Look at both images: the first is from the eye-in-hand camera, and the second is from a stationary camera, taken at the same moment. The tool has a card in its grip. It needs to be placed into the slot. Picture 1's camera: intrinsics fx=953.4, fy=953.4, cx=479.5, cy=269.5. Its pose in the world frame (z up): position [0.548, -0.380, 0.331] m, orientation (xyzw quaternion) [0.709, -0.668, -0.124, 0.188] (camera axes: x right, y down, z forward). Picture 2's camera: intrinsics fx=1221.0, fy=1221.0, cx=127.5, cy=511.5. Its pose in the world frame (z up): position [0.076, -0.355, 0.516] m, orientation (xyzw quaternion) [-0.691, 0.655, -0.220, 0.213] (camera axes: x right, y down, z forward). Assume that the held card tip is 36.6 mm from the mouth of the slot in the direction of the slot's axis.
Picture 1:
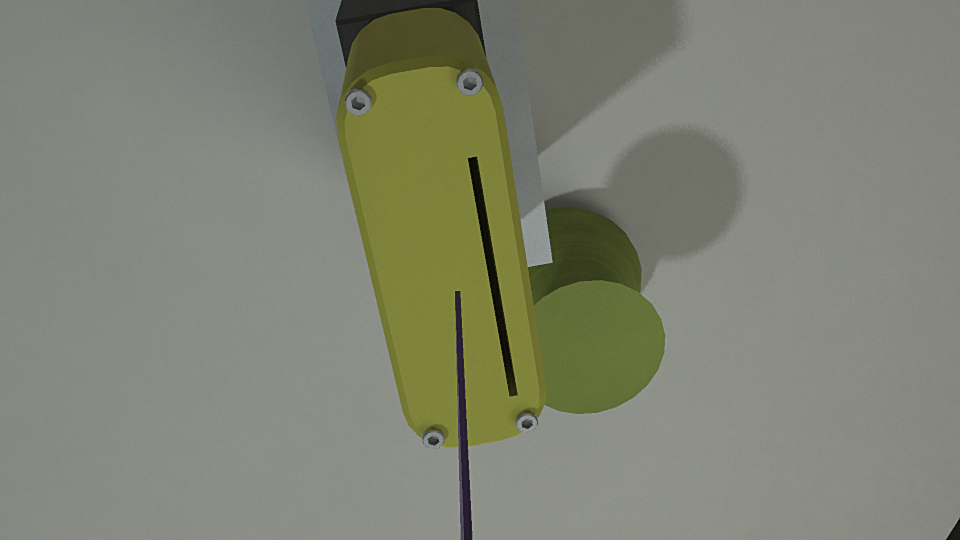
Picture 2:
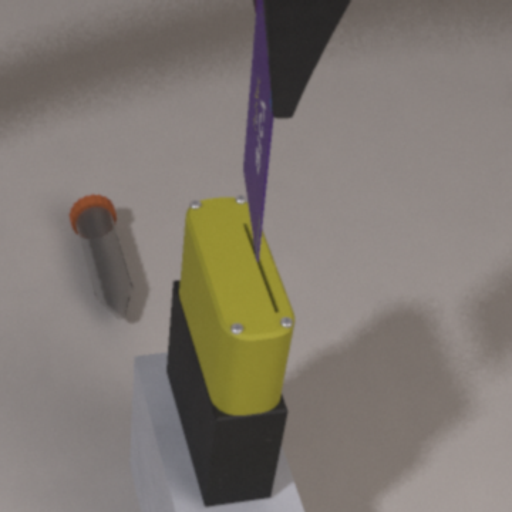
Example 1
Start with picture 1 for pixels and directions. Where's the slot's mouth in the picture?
[494, 284]
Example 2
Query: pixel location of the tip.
[460, 430]
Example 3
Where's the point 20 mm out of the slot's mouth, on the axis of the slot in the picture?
[504, 332]
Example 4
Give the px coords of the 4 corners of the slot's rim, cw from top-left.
[468, 160], [477, 158], [517, 393], [509, 394]
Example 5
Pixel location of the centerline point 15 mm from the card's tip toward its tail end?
[462, 486]
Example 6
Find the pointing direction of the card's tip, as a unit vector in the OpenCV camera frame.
[-0.04, -0.44, 0.90]
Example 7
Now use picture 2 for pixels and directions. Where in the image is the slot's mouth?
[260, 266]
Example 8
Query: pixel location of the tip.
[250, 213]
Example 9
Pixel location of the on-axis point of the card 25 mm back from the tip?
[255, 162]
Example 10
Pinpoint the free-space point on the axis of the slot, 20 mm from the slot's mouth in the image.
[266, 230]
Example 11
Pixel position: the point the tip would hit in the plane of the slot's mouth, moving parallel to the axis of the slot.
[241, 282]
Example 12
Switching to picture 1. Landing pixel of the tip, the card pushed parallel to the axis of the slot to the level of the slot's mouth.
[450, 326]
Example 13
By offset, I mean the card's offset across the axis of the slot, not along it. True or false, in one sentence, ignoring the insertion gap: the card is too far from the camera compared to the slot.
True, it is too far from the camera.
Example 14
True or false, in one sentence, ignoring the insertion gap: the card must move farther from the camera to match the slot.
False, it must not move farther from the camera.
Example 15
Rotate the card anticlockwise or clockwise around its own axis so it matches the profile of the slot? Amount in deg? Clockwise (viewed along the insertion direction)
9° anticlockwise
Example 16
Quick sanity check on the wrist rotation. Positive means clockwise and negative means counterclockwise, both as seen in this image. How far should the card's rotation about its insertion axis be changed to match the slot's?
-9°
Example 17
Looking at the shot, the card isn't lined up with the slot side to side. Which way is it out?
Left
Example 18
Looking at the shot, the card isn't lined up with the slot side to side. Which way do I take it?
Right
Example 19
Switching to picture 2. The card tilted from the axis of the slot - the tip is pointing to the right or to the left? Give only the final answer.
Right
